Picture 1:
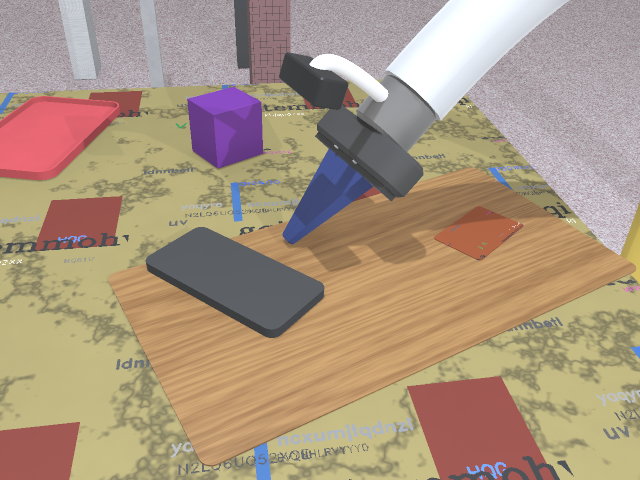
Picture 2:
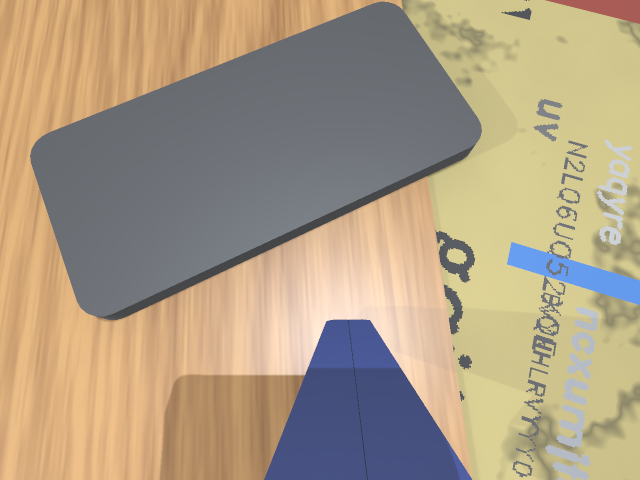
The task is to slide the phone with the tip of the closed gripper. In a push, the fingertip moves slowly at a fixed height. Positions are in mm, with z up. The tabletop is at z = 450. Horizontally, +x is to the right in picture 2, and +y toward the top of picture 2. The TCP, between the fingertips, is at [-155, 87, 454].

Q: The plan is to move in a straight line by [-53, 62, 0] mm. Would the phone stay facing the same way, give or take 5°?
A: No

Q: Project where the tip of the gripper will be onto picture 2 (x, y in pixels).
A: [202, 157]
